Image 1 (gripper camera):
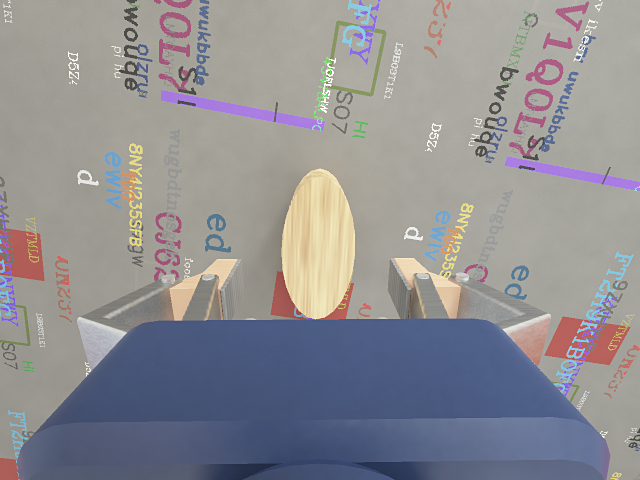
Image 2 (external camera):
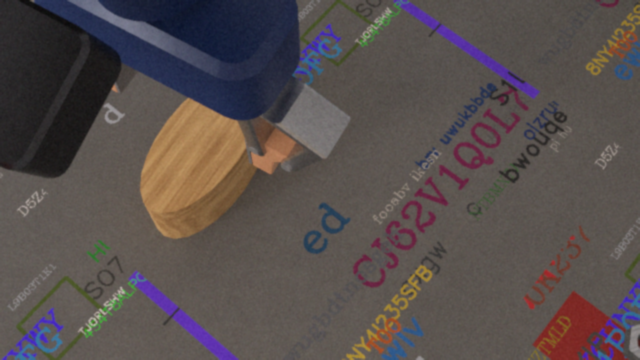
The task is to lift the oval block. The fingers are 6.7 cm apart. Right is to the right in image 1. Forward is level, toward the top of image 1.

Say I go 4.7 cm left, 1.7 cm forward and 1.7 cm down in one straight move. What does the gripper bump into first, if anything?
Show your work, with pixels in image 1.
Path of the gripper's tip: (316, 274) to (220, 228)
Height above the table: 6.8 cm to 5.1 cm
Nothing is in the way.
Answer: Nothing
